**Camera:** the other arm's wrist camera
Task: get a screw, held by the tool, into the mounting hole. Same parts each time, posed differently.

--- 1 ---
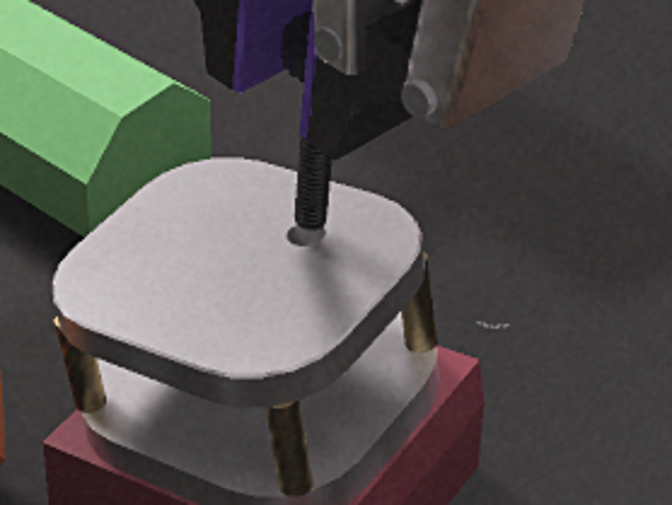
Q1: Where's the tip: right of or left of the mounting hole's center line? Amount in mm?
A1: 1 mm right
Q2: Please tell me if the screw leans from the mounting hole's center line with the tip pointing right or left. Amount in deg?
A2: 10 degrees left
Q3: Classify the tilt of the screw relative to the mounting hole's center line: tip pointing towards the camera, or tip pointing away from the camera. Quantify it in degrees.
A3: 11 degrees away
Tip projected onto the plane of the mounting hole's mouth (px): (312, 235)
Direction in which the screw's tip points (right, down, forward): [-0.01, 0.76, 0.65]

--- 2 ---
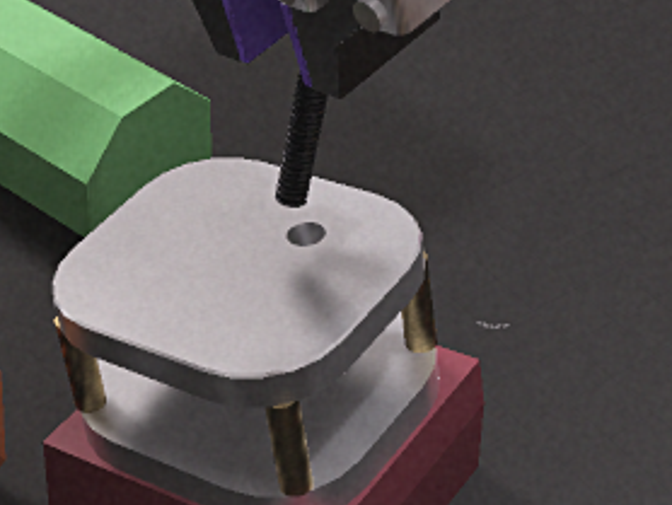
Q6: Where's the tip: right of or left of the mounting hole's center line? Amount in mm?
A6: 2 mm left
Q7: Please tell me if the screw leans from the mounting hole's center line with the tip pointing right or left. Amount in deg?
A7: 18 degrees left
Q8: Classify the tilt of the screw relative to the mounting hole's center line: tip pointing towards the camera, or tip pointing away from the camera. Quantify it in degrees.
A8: 6 degrees towards
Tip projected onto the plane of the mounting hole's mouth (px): (297, 240)
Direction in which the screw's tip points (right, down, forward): [-0.15, 0.91, 0.40]

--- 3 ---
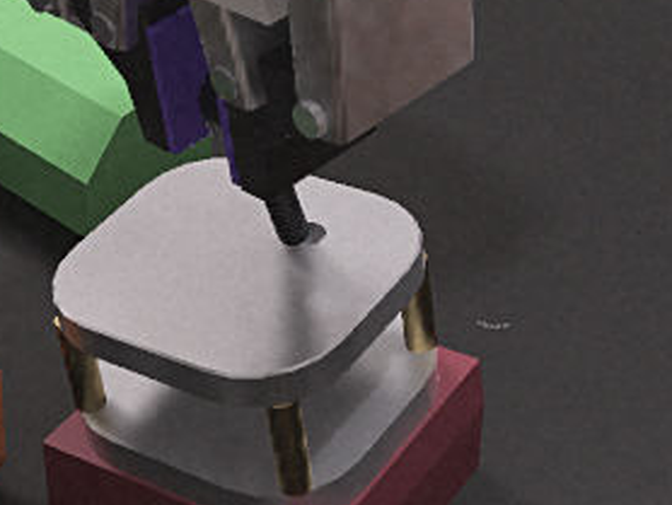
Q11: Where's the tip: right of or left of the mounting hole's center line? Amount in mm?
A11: 2 mm left
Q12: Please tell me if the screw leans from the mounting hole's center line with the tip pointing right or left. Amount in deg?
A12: 7 degrees right
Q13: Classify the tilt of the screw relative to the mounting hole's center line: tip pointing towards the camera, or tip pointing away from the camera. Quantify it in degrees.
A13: 20 degrees away
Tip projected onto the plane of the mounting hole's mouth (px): (295, 242)
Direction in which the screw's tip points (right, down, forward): [0.25, 0.61, 0.75]

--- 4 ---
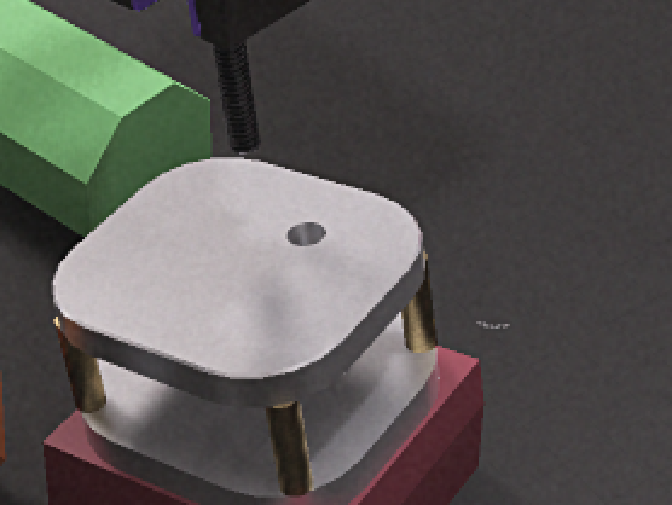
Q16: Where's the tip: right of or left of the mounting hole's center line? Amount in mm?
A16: 7 mm left
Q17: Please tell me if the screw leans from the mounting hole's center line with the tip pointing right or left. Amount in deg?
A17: 1 degree left
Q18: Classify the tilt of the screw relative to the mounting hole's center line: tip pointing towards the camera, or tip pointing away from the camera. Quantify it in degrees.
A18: 3 degrees away
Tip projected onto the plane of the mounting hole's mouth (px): (257, 218)
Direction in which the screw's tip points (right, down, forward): [0.14, 0.84, 0.53]
